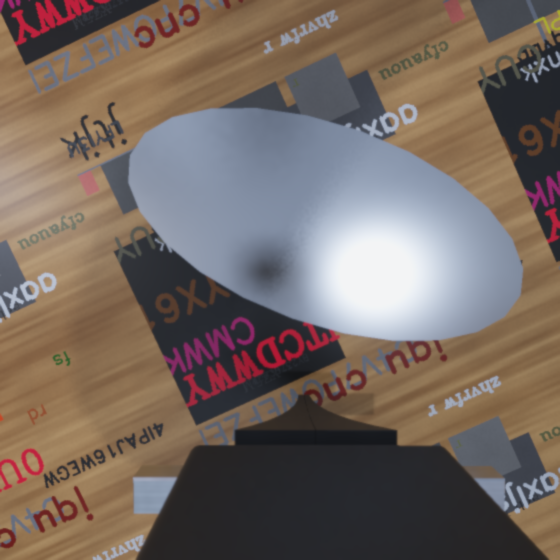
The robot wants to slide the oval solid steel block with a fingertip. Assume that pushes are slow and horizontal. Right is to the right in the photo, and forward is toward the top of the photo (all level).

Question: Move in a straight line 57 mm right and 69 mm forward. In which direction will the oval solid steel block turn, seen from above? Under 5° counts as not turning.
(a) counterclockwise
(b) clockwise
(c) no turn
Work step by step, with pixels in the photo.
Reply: The push goes from [303, 407] to [429, 255].
In the photo, it goes mostly up.
The center of mass is at [319, 232]. Projected to the push's height, it's at [316, 235].
The push's line passes right of the center of mass.
Pushing up, right of the center of mass, turns it counterclockwise.
Answer: a
